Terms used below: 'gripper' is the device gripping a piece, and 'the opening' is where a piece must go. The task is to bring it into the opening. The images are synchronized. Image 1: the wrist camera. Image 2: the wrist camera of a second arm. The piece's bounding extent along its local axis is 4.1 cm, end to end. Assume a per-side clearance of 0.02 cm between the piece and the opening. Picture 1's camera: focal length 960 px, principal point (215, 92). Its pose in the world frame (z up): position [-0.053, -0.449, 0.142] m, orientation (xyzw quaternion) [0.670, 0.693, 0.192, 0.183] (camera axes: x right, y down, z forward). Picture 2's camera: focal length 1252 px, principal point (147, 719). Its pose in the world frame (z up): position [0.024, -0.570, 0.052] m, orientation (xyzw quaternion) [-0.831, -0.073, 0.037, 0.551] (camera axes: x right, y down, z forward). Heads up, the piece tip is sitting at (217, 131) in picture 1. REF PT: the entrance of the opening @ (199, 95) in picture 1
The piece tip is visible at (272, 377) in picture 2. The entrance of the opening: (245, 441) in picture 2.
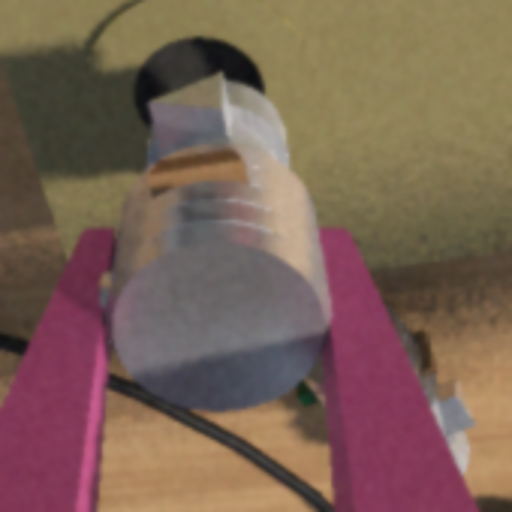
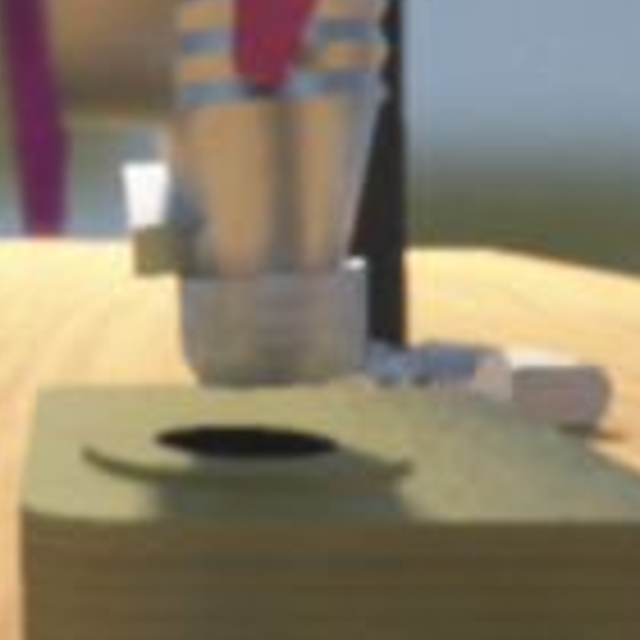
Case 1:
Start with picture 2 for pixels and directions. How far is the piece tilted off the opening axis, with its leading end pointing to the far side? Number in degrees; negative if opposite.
0

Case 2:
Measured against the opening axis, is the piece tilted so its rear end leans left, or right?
left

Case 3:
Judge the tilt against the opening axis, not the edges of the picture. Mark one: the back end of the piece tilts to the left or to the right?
left

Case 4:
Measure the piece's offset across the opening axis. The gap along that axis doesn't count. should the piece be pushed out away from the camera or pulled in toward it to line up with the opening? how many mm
pulled in toward the camera, 2.4 mm

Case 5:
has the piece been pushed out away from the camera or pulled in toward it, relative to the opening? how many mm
pushed out away from the camera, 2.4 mm

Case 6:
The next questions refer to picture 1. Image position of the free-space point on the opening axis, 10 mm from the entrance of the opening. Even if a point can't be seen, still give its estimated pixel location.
(198, 135)

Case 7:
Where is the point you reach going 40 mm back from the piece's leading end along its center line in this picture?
(218, 327)

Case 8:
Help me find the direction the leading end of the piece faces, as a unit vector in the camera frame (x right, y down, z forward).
[0.00, -0.43, 0.90]

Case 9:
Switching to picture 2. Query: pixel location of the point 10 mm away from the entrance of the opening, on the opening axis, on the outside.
(251, 333)

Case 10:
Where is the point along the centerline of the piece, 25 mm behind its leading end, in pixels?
(263, 89)

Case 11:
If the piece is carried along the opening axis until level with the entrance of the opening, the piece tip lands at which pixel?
(269, 437)

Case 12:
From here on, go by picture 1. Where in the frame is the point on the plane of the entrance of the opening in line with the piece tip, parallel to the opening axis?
(217, 108)
